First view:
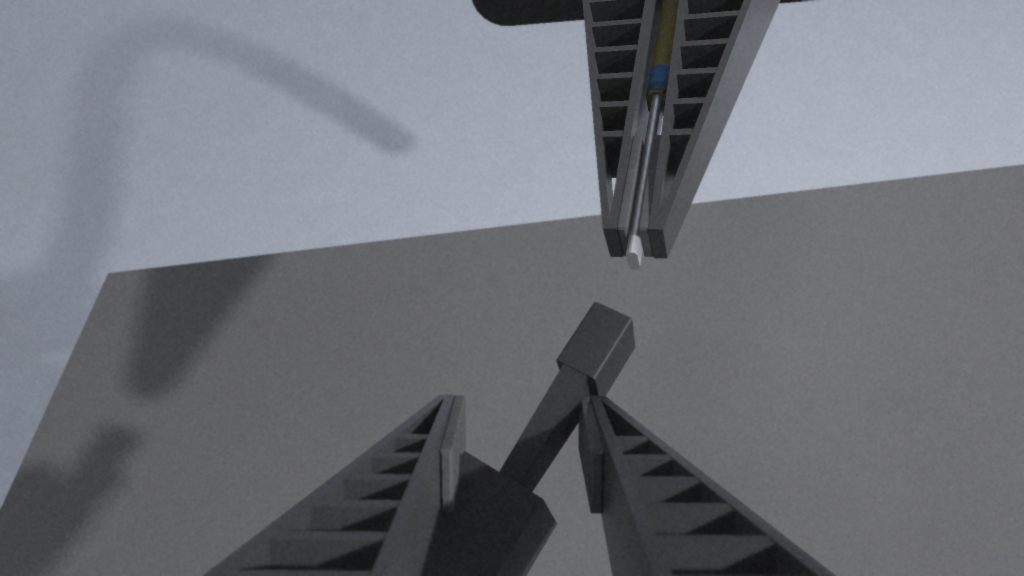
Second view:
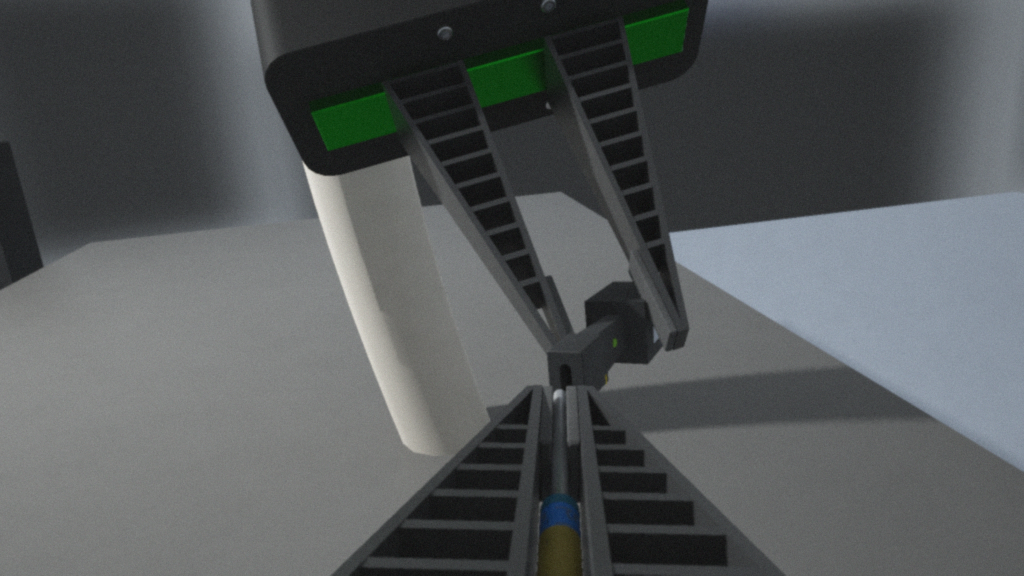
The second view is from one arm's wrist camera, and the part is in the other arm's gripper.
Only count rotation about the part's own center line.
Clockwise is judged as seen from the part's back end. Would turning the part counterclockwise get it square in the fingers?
no
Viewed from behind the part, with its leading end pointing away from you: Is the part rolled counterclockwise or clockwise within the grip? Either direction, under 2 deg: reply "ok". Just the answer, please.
counterclockwise
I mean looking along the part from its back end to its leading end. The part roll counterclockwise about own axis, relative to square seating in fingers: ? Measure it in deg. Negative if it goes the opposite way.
12
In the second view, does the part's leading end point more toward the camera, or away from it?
toward
